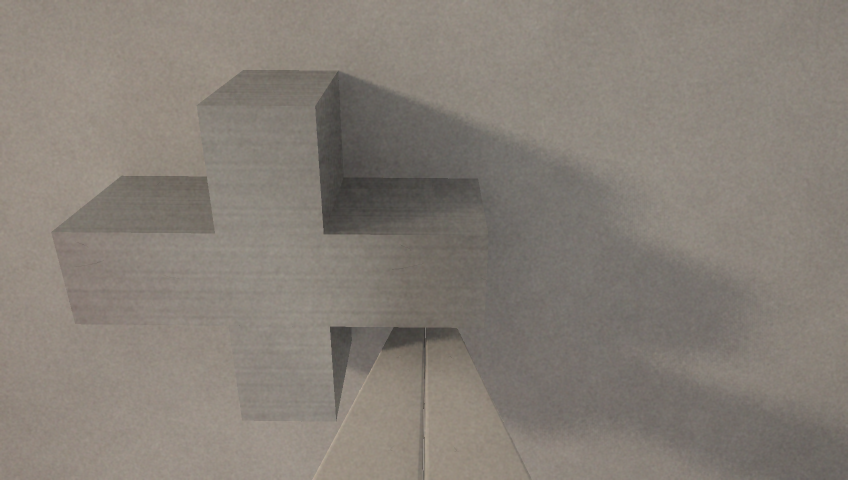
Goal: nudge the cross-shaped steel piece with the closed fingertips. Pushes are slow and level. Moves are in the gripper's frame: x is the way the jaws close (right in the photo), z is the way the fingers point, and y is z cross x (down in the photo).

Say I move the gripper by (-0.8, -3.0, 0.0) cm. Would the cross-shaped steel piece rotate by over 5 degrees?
Yes

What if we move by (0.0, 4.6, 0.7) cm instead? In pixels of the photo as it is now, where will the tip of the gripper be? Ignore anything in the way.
(423, 470)

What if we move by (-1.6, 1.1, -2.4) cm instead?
(346, 450)

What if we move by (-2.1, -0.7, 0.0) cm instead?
(332, 316)

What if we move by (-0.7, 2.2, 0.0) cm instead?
(397, 416)
